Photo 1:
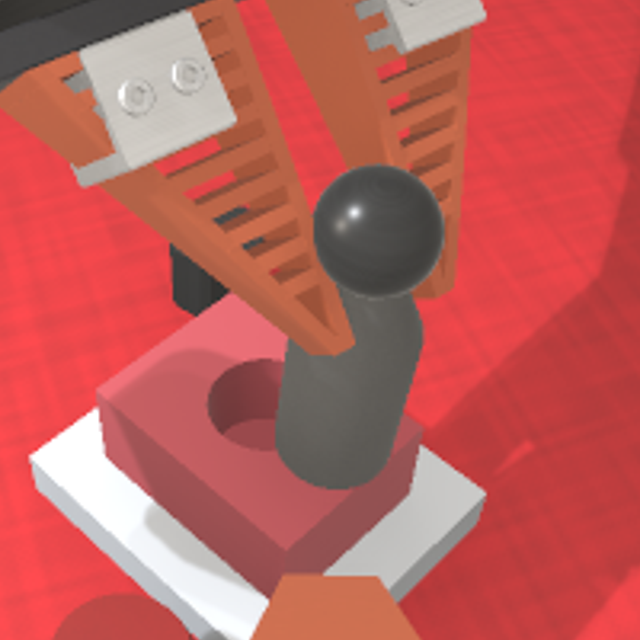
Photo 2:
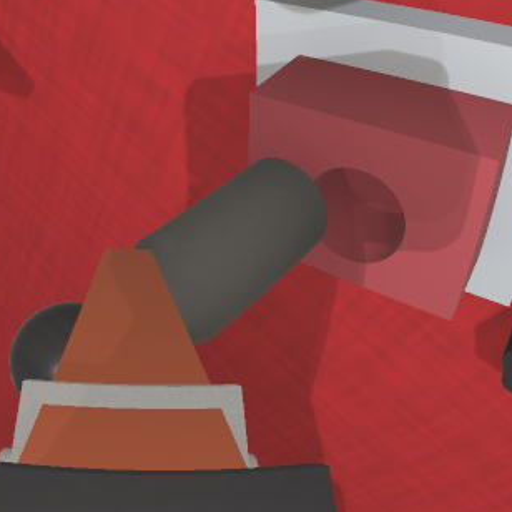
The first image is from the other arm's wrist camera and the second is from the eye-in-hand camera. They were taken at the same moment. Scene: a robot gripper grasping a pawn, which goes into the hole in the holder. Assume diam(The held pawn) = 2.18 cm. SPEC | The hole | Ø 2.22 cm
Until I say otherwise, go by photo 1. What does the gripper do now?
Swing the pawn's rear end 3 degrees left and 4 degrees farther from the camera, pivoting on its leading end. Move the pawn 13.0 mm left and 8.3 mm farther from the camera. Then guide it straight in.
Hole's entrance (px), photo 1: x=265, y=403
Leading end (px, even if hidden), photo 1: x=333, y=439
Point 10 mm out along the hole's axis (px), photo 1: x=266, y=369
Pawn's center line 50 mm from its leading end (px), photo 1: x=372, y=259
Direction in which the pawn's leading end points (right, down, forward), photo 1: [-0.02, 0.60, 0.80]
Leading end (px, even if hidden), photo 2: x=284, y=204
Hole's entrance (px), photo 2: x=353, y=217
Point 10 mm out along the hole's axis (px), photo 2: x=331, y=246
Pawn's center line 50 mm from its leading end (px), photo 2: x=100, y=342
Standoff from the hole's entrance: 1.1 mm
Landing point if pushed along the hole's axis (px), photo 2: x=287, y=201
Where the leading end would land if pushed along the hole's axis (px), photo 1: x=332, y=443
